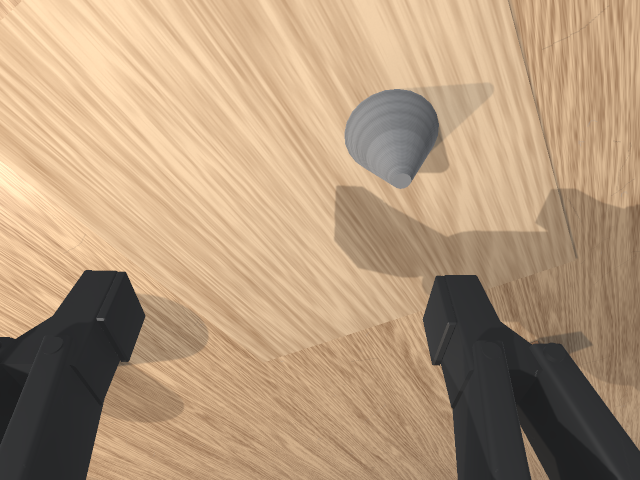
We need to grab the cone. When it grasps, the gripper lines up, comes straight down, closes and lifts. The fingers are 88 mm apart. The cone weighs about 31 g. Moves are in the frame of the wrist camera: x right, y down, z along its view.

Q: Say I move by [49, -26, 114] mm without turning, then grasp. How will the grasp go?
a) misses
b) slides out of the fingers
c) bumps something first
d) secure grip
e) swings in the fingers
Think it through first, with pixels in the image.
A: Open fingertips: [309, 223] and [464, 225]
Their height above the table: 24 mm
Way in: clear.
Between the pads: nothing. They close 20 mm to the side of it.
Answer: a

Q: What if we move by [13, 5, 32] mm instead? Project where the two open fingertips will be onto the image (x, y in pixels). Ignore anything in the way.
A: [206, 295] and [440, 298]

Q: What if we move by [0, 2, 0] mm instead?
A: [137, 302] and [428, 306]
